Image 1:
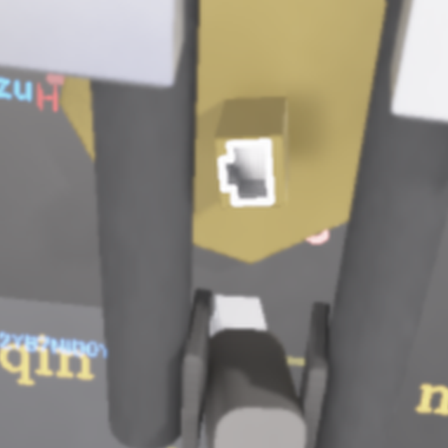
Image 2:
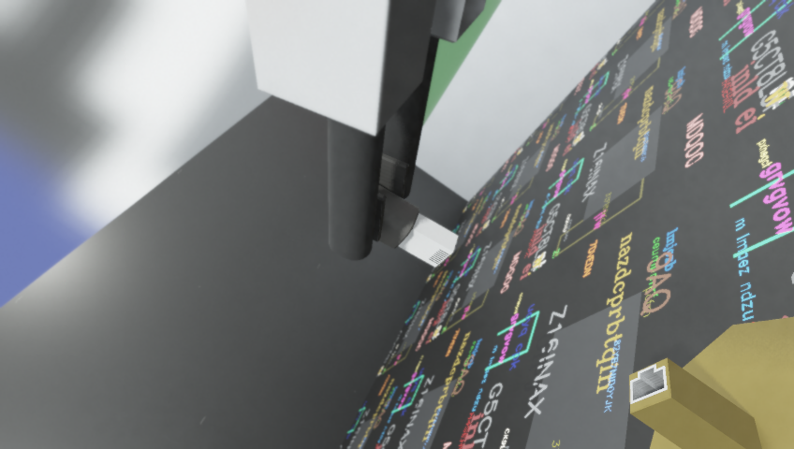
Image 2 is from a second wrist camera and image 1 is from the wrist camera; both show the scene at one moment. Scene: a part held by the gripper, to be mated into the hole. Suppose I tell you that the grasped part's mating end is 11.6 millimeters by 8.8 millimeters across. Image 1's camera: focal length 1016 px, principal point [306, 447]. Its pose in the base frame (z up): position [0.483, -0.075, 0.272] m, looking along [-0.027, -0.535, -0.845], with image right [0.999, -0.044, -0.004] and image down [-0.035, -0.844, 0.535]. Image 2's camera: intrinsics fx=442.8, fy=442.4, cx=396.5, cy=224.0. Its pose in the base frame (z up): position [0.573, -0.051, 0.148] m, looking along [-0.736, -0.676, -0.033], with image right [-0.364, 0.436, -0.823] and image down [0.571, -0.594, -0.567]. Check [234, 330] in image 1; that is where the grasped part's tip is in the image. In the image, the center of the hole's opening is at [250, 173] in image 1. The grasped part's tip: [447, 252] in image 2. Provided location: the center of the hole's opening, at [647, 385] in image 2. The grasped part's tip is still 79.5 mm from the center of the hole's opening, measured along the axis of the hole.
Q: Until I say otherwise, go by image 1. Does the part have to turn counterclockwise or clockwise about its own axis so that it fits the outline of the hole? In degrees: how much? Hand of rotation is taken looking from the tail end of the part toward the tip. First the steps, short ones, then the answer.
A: Across its tip, its midline runs from [206, 329] to [261, 332]
Matched to the hole, that would run from [206, 333] to [261, 327]
So it's rolled about 9° clockwise
Answer: 9° counterclockwise
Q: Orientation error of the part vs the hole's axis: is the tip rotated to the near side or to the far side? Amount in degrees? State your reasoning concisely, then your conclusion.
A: Tip at [234, 330]
30 mm back along its center line: [251, 423]
If it were straight, that would be at [220, 428]
The difference has a component of 8.9 px to the near side
At about 6.37 px/mm, that's 8.9 / 6.37 = 1.4 mm
Its tail end leans asin(1.4 / 30) = 3° that way, so its tip points to the far side
Answer: 3° to the far side
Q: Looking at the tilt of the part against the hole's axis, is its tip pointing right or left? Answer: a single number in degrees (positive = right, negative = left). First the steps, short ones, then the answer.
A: Tip at [234, 330]
30 mm back along its center line: [251, 423]
If it were straight, that would be at [220, 428]
The difference has a component of 30.2 px right
At about 7.48 px/mm, that's 30.2 / 7.48 = 4.0 mm
Its tail end leans asin(4.0 / 30) = 8° that way, so its tip points left
Answer: -8
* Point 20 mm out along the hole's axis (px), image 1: [246, 202]
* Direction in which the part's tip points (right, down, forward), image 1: [-0.14, -0.51, 0.85]
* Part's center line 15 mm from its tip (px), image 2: [407, 229]
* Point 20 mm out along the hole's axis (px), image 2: [598, 351]
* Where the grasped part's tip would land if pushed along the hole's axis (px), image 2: [646, 389]
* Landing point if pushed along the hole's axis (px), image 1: [256, 176]
